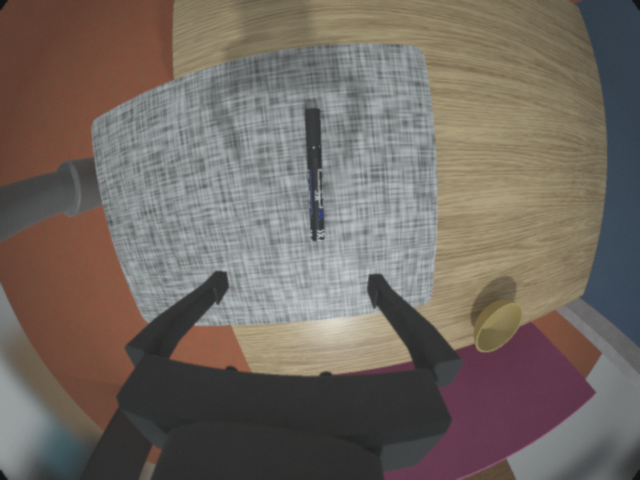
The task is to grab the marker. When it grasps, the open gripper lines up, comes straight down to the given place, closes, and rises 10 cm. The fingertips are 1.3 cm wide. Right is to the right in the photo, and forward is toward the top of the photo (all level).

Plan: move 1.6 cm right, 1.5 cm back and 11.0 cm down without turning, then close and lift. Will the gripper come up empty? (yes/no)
yes

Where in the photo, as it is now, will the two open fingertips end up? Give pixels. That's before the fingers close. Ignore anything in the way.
(274, 245) and (361, 246)

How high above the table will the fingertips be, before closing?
0.4 cm

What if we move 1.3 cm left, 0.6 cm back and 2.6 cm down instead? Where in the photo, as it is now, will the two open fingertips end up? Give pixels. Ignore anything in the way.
(224, 270) and (344, 273)

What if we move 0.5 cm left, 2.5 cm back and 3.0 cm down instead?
(237, 287) and (352, 290)
